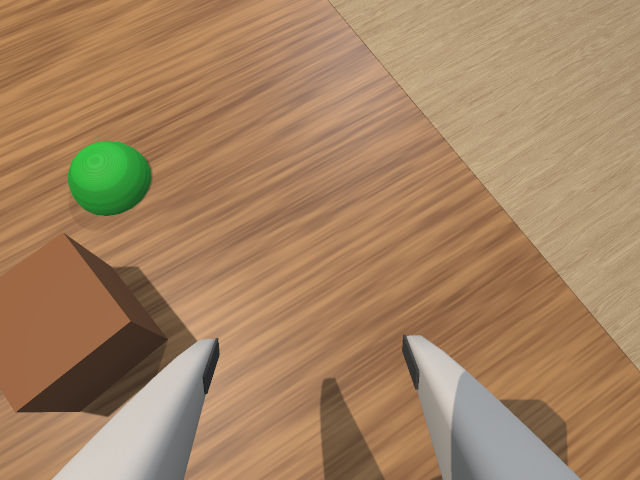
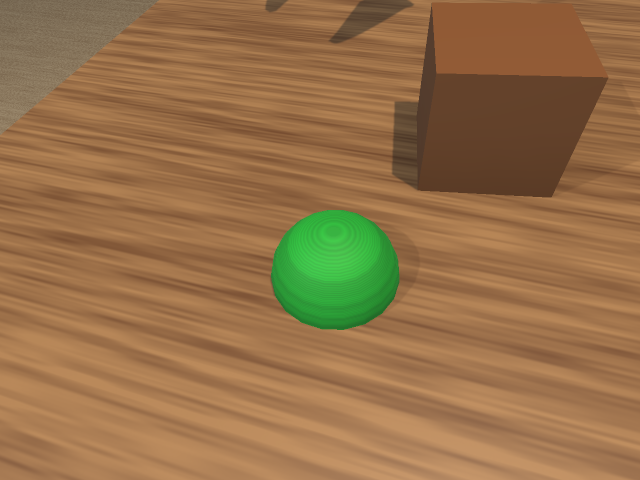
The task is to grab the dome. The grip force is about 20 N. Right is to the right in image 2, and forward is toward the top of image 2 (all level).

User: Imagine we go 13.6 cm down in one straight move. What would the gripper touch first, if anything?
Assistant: The table
